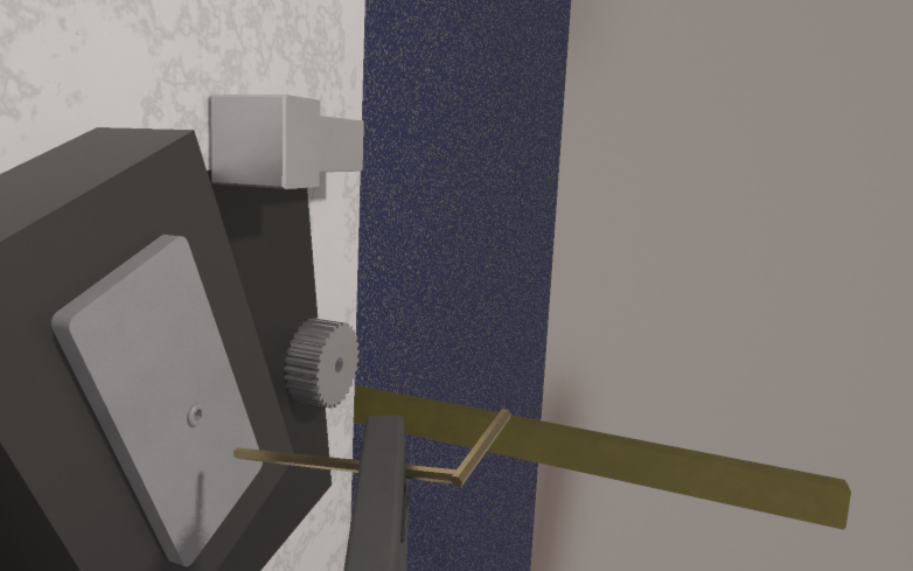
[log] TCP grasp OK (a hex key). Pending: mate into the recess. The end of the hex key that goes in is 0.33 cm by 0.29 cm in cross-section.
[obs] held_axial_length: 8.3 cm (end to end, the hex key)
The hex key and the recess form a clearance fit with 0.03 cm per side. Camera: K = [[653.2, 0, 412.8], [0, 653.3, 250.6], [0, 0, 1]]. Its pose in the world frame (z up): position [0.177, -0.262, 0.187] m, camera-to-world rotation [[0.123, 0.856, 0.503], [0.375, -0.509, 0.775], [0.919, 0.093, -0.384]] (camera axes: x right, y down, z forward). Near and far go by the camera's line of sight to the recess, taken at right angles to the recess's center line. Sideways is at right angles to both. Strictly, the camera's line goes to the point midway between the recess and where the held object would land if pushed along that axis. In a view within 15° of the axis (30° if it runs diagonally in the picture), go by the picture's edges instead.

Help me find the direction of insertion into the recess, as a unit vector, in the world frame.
[0.00, 0.00, -1.00]
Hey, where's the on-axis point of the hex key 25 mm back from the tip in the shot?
(293, 459)
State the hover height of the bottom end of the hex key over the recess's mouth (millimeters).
15
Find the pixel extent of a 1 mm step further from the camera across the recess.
2.0
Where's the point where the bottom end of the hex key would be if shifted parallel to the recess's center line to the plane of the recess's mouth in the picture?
(198, 443)
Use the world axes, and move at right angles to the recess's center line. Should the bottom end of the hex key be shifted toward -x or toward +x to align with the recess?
-x
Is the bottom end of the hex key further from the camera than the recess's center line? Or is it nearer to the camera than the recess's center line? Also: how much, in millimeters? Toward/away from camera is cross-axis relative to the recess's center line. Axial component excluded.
5 mm further
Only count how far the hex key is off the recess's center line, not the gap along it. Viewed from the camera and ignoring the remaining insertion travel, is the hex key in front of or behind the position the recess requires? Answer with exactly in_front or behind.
behind
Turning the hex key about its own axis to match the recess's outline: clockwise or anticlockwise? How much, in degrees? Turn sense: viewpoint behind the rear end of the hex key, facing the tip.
Unclear from this view: somewhere between 4 degrees anticlockwise and 46 degrees anticlockwise. I'd look again from closer, or from another side.
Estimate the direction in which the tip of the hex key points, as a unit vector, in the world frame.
[0.27, 0.08, -0.96]
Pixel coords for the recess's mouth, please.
(198, 415)
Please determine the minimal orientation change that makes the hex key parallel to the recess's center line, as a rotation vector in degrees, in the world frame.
[-5, 16, 0]
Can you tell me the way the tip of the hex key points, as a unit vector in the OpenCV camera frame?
[-0.82, 0.10, 0.57]
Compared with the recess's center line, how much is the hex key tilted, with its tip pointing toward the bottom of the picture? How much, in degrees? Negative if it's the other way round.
6
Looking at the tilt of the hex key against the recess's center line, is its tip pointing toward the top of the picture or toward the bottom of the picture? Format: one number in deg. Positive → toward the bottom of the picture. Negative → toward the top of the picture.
6
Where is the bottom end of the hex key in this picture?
(236, 453)
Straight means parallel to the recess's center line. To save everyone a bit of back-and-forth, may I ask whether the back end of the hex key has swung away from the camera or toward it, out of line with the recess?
Toward
